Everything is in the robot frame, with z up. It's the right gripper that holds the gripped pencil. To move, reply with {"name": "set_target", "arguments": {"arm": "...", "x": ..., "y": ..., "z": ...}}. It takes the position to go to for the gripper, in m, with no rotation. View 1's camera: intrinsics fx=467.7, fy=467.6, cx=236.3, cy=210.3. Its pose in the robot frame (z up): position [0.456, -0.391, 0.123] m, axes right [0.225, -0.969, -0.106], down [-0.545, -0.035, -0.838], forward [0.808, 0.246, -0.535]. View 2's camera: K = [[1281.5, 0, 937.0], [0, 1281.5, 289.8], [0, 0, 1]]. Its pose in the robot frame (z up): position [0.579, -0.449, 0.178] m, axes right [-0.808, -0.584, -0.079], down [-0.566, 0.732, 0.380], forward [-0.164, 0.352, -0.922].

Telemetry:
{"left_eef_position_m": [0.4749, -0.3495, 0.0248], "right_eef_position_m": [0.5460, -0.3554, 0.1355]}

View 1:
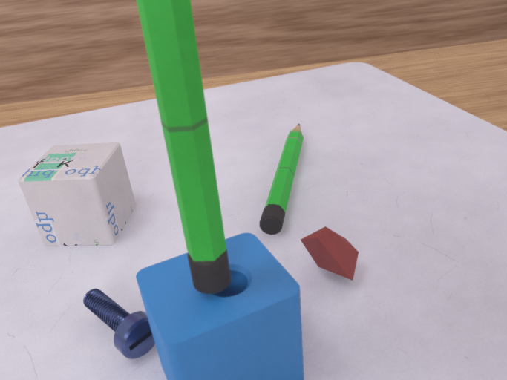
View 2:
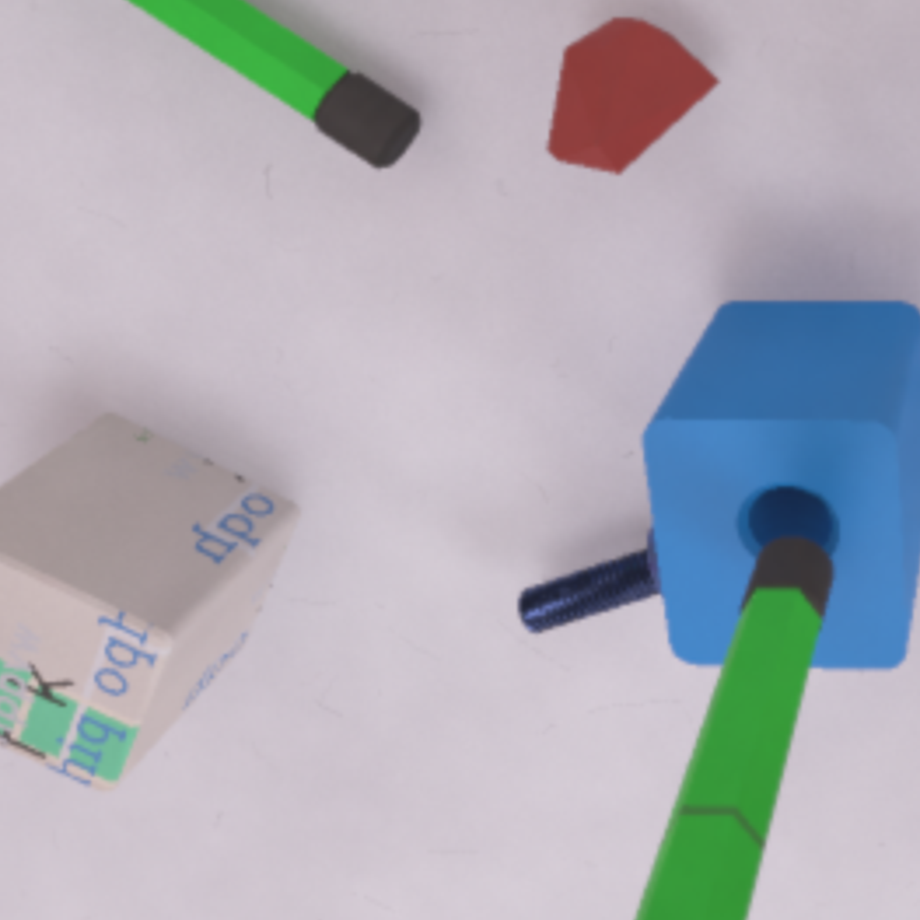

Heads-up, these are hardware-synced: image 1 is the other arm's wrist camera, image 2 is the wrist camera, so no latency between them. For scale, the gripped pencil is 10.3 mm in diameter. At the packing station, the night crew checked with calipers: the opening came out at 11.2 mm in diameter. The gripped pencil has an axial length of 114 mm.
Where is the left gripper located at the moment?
[0.4749, -0.3495, 0.0248]
